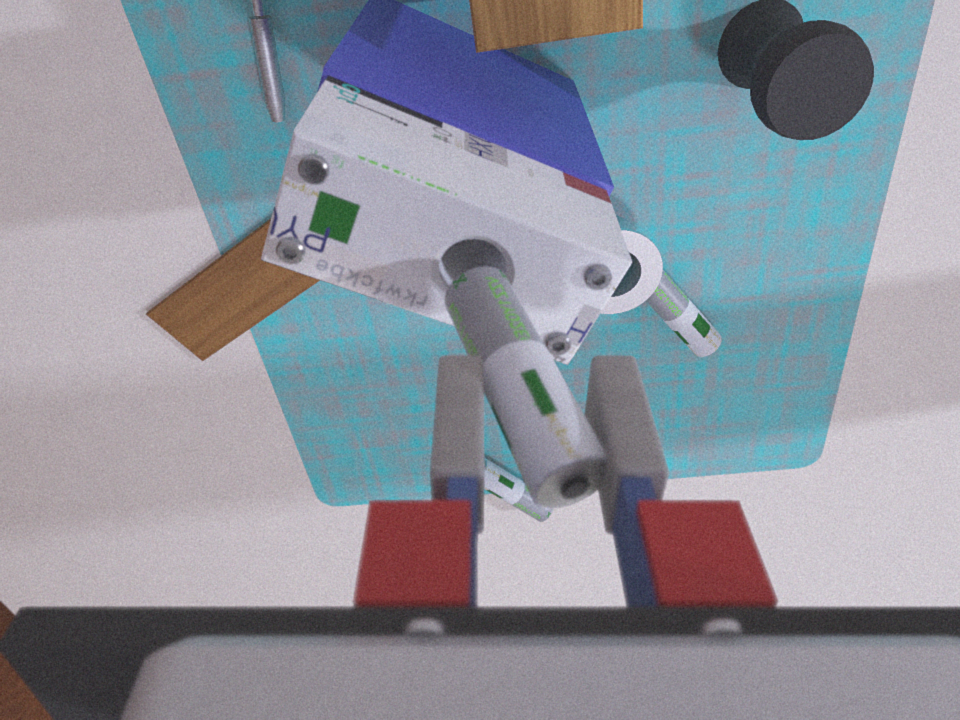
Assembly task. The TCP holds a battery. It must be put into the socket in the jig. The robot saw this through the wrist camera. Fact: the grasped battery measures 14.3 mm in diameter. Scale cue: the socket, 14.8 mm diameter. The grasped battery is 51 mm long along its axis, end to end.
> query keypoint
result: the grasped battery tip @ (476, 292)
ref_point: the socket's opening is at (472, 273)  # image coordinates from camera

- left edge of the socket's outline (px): (438, 272)
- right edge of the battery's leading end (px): (508, 286)
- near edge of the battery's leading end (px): (478, 266)
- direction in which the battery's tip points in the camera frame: [-0.32, -0.69, 0.64]
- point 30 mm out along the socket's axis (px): (471, 357)
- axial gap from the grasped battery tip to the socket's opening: 5.1 mm
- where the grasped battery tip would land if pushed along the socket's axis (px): (476, 280)

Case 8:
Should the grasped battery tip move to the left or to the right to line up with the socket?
left

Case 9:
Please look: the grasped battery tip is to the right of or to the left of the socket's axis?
right

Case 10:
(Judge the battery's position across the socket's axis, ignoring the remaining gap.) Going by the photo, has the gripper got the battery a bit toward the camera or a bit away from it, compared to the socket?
A bit away from the camera, 1.8 mm.

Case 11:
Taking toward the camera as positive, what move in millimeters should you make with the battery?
1.8 mm

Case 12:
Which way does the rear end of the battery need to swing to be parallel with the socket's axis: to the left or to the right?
left

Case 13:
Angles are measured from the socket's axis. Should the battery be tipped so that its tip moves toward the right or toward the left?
Its tip should move toward the right.

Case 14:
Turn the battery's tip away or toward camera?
away
